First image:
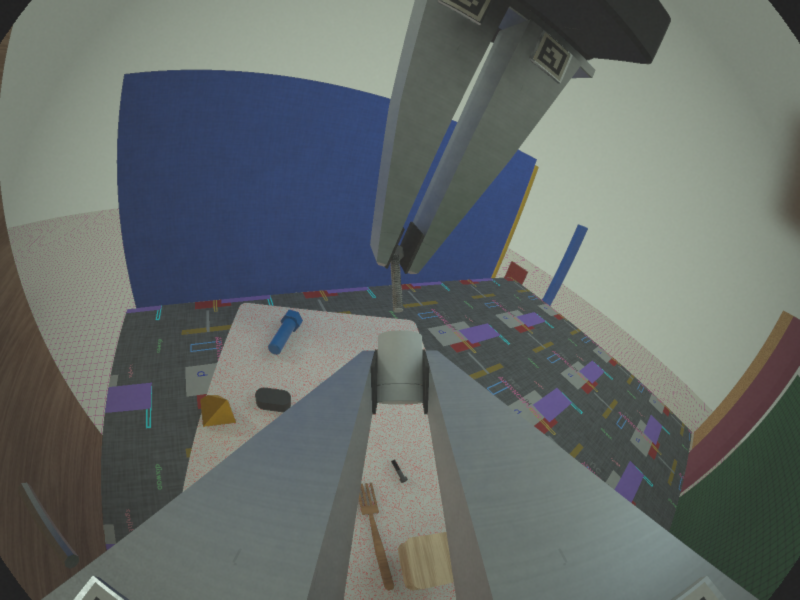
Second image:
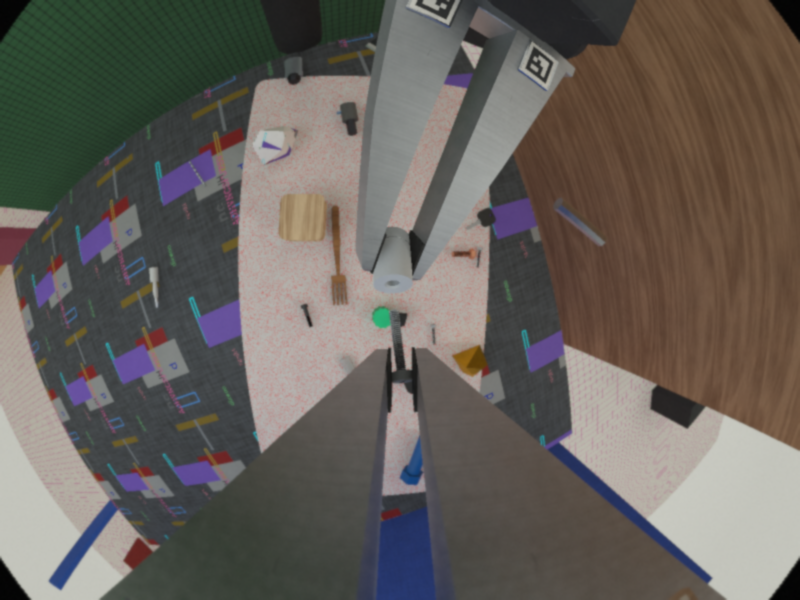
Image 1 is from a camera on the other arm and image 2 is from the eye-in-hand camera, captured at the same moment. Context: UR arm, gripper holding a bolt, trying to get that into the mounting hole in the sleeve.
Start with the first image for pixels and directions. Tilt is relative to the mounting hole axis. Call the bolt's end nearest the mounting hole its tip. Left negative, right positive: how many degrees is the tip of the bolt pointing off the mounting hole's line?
4°

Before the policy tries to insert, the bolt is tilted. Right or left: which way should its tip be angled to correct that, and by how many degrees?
Left, 4 degrees

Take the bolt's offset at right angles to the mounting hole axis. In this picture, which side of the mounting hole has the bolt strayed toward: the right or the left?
It has strayed toward the left.

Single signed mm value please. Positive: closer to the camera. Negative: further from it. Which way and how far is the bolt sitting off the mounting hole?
-1.7

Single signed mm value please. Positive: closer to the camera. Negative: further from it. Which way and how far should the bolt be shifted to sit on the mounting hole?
1.7
